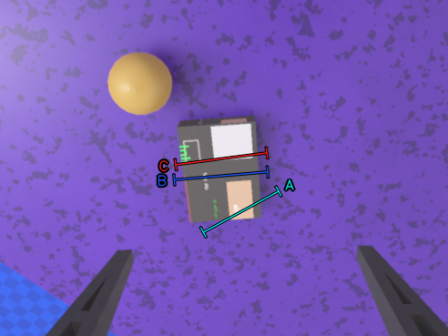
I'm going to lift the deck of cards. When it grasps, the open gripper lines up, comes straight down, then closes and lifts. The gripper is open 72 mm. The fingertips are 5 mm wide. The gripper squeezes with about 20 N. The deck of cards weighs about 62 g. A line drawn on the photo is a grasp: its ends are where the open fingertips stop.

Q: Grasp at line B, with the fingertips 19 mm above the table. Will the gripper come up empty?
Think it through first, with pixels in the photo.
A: Open fingertips: (174, 179) and (267, 171)
Way in: clear.
Between the pads: nothing. They close 2 mm short of it.
Answer: Yes.
